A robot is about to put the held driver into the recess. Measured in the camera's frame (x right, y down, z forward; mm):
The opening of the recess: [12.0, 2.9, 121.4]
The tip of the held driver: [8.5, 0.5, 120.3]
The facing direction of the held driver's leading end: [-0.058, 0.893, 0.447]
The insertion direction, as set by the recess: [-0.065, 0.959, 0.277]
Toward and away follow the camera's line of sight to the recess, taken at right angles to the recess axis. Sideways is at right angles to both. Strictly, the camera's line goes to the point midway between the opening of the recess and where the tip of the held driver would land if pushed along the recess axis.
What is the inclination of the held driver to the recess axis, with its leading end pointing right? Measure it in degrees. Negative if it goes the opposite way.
-1
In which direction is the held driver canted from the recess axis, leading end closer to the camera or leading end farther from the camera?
Farther
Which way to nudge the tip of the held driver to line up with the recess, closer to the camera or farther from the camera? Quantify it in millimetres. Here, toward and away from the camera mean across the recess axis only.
1 mm farther
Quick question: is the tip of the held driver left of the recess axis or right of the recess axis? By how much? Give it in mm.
4 mm left
